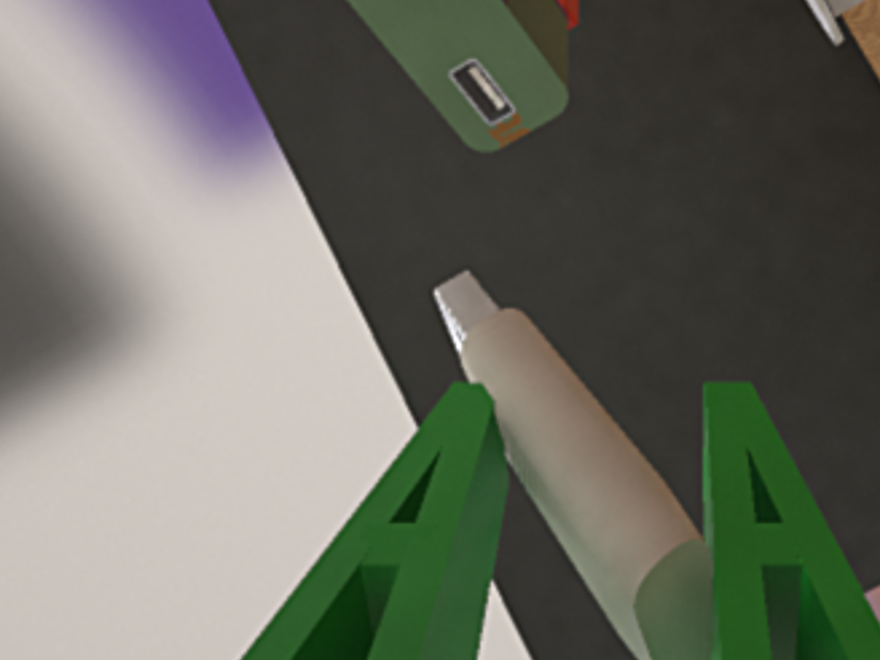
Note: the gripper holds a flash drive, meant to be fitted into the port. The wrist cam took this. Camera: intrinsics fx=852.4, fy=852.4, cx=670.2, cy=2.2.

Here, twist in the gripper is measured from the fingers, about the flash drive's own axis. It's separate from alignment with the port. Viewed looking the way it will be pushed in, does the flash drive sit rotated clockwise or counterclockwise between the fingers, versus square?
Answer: counterclockwise
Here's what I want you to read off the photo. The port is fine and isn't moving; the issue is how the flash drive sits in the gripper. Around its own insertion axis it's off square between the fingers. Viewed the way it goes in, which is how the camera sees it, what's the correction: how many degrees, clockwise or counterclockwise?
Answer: 14.1 degrees clockwise
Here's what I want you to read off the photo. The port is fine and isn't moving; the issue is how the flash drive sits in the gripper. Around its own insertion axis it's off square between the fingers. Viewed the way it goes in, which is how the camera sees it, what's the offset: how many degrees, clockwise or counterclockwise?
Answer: 14.1 degrees counterclockwise
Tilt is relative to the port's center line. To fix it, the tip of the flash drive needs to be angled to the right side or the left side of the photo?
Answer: It needs to be angled to the right side.
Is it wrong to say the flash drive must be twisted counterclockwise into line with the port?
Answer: No
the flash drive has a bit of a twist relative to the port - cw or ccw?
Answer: cw
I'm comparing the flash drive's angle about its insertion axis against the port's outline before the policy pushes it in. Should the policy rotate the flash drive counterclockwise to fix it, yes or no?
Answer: Yes.
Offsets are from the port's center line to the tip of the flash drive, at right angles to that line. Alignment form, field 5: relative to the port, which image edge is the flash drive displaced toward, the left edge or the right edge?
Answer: Right edge
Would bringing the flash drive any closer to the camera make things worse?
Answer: Yes
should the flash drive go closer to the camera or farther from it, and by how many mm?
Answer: farther from the camera, 2.8 mm
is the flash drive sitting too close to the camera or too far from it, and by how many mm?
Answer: too close to the camera, 2.8 mm
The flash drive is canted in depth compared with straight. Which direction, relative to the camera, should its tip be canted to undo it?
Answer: Toward the camera
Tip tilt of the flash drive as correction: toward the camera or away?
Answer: As correction, the tip should be tilted 12.6° toward the camera.
